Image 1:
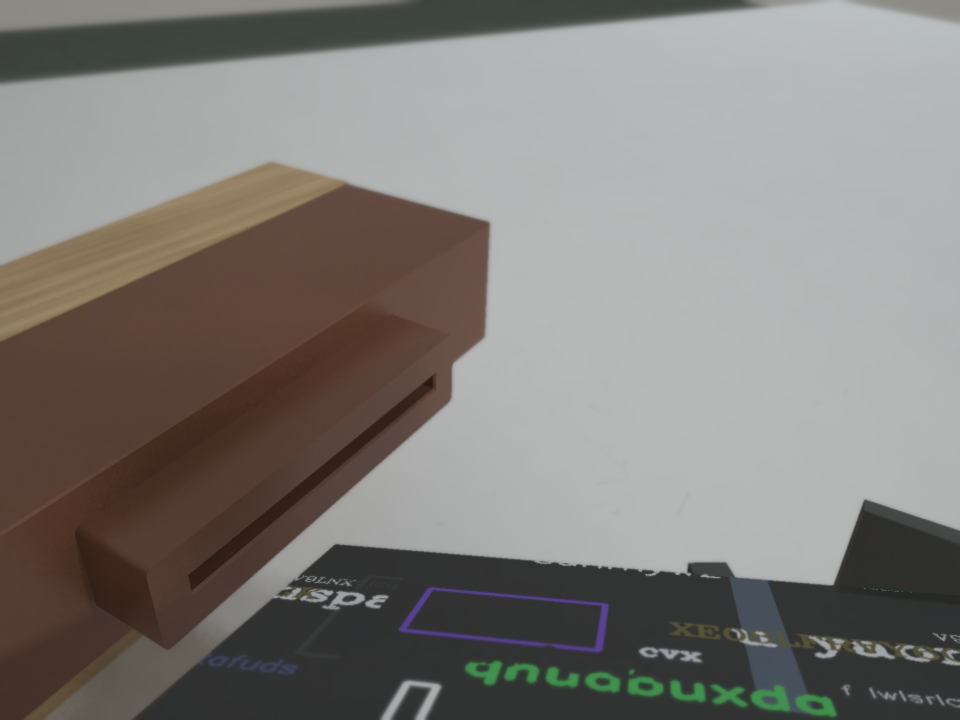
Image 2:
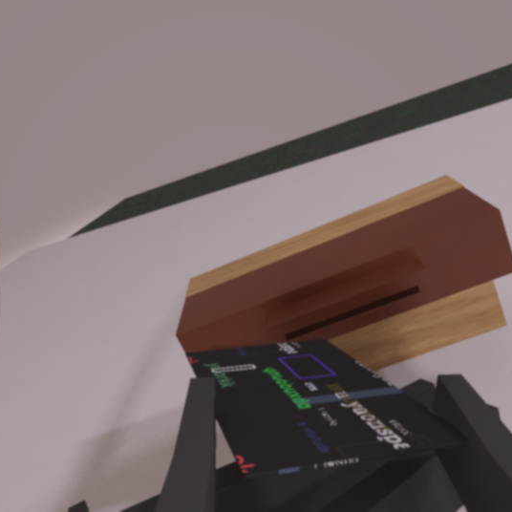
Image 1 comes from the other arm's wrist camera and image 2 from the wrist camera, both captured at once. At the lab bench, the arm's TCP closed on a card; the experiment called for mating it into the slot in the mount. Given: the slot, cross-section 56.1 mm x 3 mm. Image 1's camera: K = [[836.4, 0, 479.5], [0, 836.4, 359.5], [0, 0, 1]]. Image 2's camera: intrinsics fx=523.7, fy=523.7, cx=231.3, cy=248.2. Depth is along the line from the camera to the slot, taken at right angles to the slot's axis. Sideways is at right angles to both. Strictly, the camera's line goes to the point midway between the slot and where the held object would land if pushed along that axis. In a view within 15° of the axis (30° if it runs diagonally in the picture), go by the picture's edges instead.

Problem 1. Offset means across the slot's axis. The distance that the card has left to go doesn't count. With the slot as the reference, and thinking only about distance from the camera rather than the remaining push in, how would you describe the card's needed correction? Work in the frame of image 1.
Further from the camera
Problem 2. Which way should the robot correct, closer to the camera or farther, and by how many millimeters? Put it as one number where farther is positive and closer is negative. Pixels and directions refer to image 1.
+30.3 mm
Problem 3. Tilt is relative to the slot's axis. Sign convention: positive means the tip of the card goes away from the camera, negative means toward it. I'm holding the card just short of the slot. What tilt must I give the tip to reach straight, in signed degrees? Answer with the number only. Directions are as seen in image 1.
7
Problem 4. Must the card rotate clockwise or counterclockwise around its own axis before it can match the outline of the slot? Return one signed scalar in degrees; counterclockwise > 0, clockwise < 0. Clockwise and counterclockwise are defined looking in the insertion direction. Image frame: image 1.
24
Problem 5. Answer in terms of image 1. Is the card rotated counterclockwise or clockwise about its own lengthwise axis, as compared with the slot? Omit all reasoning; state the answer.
clockwise
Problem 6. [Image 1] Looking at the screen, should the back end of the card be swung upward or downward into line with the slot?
downward
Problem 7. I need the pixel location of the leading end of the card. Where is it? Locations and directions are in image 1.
(237, 630)
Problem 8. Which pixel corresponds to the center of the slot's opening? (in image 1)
(333, 466)
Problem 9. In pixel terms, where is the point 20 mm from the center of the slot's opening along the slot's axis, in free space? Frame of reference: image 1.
(442, 516)
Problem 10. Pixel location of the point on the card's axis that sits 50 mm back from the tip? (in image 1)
(731, 683)
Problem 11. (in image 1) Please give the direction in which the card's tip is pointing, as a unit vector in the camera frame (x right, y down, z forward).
[-0.98, -0.03, 0.20]
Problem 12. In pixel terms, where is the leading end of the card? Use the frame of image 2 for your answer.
(256, 346)
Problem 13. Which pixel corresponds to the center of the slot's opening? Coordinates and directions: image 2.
(350, 314)
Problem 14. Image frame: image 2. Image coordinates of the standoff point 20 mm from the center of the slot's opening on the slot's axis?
(360, 340)
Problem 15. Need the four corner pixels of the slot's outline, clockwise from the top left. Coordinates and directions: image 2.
(284, 335), (417, 286), (420, 292), (287, 341)
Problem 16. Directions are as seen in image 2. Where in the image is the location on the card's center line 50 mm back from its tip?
(305, 396)
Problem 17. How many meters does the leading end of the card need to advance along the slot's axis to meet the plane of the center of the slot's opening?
0.0178 m
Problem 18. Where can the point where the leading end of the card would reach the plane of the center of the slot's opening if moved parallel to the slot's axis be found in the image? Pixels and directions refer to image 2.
(256, 323)
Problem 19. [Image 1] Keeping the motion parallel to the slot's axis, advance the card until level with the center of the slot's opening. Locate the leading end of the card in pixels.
(122, 562)
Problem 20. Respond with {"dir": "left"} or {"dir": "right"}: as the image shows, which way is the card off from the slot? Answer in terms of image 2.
{"dir": "left"}
